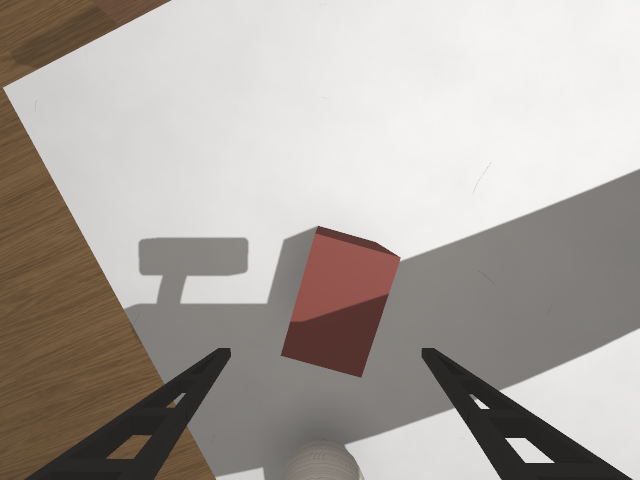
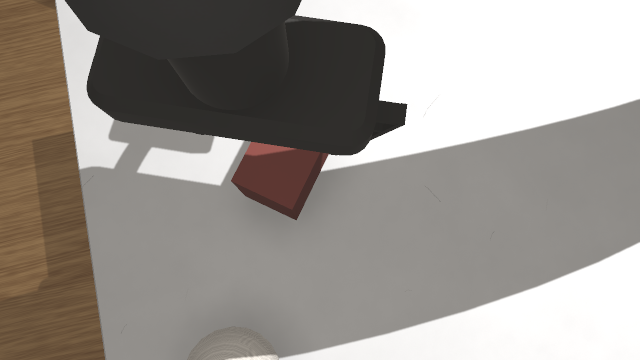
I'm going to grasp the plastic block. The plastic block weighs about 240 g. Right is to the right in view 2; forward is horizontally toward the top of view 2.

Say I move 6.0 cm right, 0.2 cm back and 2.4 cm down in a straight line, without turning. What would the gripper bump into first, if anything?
Nothing
